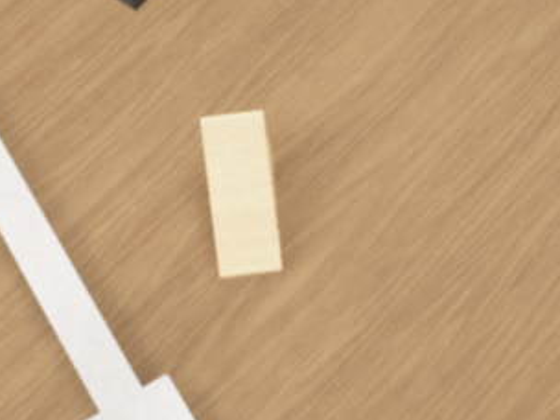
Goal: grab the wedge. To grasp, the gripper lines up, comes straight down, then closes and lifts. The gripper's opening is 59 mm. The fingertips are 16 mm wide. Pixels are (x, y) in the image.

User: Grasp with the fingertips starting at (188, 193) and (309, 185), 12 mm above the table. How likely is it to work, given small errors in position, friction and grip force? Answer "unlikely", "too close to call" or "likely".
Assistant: likely
